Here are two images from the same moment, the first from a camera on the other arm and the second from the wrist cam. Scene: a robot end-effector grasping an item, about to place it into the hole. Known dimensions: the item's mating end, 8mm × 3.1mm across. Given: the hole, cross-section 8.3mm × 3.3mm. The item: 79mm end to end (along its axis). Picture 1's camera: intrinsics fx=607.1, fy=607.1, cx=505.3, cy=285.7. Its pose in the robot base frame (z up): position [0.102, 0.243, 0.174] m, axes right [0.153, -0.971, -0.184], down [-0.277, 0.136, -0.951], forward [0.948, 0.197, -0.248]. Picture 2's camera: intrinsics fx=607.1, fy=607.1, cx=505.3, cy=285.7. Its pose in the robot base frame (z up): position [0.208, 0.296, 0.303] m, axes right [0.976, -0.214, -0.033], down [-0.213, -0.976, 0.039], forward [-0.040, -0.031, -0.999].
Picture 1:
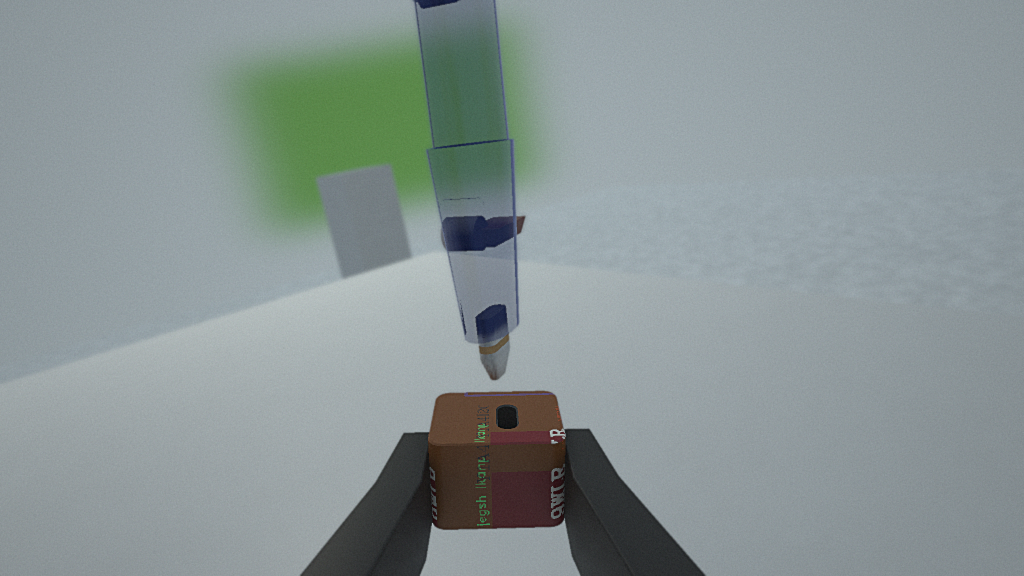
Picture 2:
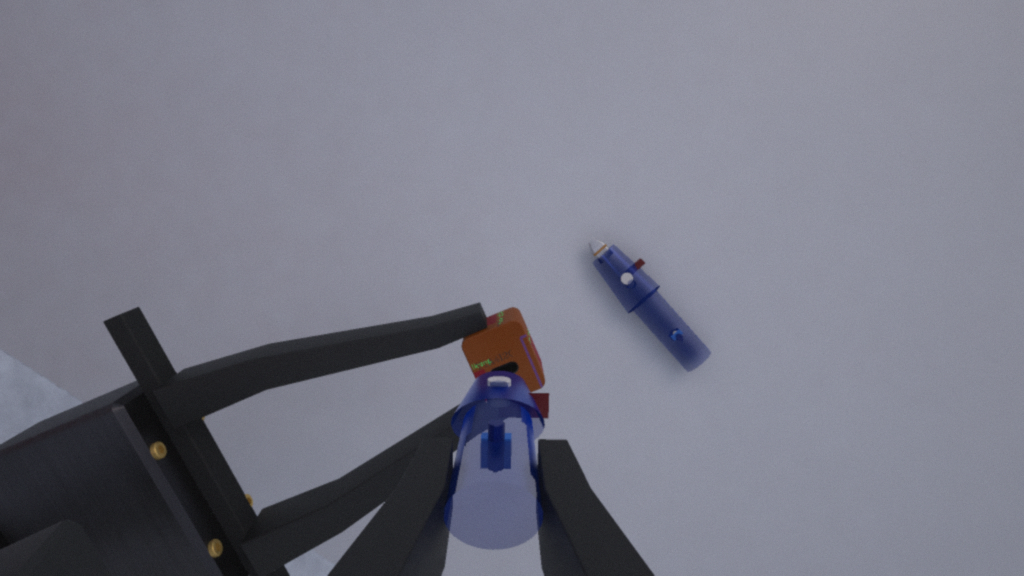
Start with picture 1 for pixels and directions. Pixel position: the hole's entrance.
[507, 416]

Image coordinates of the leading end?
[498, 375]

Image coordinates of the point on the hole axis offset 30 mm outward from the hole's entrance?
[504, 246]

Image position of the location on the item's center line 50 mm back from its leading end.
[462, 62]

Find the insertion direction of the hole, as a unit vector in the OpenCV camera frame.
[0.01, 0.96, 0.28]

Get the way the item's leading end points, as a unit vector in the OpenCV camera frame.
[0.10, 0.96, 0.25]

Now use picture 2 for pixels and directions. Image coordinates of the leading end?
[500, 376]

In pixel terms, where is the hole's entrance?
[504, 370]

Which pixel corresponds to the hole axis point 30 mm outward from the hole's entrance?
[504, 413]

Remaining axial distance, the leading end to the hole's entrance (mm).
8.0 mm

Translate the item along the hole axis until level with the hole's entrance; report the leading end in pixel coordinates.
[500, 367]

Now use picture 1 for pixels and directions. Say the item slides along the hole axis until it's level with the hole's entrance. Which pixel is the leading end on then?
[498, 418]

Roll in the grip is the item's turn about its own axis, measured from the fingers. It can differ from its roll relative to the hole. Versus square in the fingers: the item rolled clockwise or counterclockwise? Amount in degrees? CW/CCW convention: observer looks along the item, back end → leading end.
0°

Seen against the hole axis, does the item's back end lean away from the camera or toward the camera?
away

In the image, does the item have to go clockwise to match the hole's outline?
No.

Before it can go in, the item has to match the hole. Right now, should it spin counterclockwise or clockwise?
counterclockwise

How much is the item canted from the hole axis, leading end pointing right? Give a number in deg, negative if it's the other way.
5

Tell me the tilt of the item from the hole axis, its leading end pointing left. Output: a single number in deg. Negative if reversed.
-5

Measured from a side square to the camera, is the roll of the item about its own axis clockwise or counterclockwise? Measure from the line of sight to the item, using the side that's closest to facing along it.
clockwise

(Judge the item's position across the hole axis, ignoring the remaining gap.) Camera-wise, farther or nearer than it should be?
Nearer

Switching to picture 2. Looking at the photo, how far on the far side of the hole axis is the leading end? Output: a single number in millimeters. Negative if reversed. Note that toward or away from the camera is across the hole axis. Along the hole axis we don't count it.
-1.1
